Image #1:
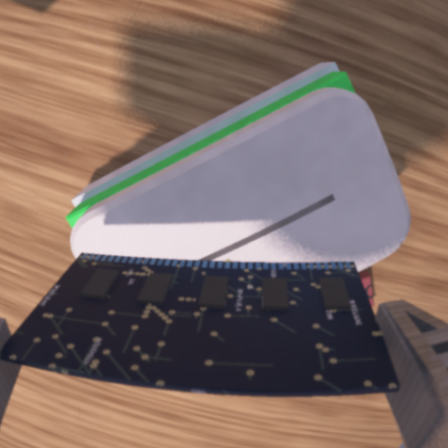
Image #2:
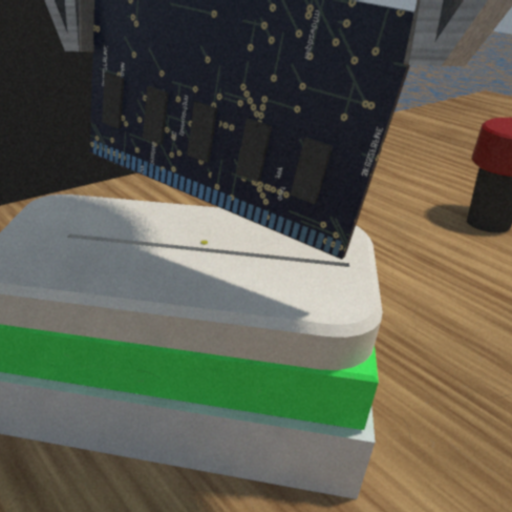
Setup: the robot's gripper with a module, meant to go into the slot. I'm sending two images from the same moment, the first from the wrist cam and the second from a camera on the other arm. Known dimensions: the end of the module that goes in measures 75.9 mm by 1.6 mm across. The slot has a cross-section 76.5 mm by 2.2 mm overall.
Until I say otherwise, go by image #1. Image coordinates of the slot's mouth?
(222, 252)

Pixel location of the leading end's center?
(213, 262)

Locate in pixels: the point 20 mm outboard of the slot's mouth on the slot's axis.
(222, 283)

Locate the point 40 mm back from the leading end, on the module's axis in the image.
(190, 363)

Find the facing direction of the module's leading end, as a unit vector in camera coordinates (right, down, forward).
[0.17, -0.24, 0.96]

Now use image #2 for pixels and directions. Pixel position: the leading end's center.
(201, 199)

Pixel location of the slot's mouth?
(201, 249)

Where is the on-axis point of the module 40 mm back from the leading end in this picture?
(230, 17)

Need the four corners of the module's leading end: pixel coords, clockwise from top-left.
(94, 154), (98, 153), (338, 254), (334, 257)

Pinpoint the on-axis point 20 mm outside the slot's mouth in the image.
(205, 178)

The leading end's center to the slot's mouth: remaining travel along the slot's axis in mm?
16.8 mm

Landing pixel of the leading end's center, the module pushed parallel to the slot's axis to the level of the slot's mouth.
(198, 259)

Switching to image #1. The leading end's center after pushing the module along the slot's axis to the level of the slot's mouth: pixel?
(214, 238)

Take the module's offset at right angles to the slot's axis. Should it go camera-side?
No.

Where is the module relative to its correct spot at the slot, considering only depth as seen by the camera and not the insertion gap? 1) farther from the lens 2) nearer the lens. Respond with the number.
2

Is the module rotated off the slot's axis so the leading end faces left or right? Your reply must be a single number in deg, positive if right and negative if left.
5

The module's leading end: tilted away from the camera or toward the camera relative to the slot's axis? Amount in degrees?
toward, 3°

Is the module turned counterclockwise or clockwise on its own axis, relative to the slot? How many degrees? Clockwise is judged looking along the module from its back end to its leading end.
clockwise, 27°

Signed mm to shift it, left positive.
-2.5 mm
